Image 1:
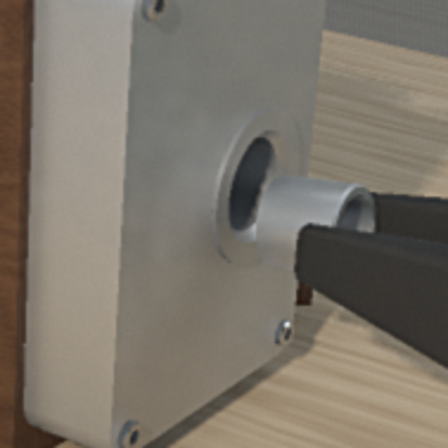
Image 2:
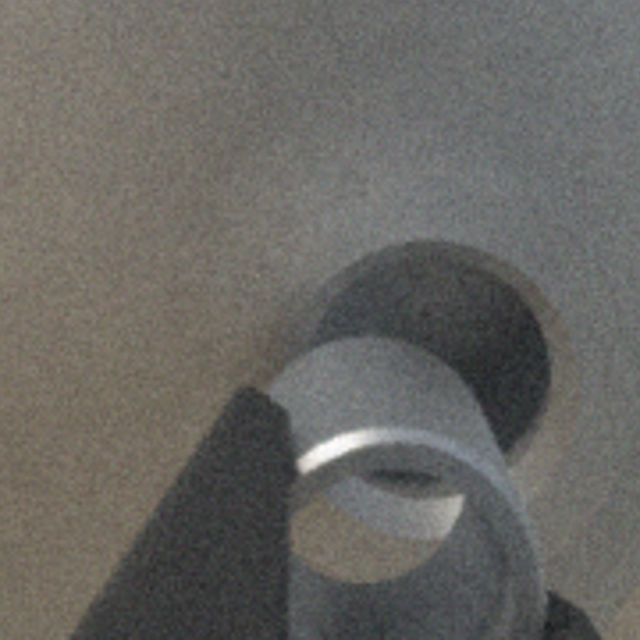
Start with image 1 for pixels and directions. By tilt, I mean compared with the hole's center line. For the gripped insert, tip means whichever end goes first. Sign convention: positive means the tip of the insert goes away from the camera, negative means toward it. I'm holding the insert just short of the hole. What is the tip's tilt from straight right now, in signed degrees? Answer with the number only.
4.1
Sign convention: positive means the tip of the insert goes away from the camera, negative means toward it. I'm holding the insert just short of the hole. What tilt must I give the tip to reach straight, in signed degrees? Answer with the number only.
-4.1
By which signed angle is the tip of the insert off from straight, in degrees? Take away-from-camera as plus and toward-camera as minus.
+4.1°
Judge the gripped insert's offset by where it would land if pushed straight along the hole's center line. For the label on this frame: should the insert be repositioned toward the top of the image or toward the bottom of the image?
Top
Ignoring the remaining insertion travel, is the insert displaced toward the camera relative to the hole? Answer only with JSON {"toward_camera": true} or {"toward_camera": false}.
{"toward_camera": true}
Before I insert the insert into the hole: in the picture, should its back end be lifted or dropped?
Dropped
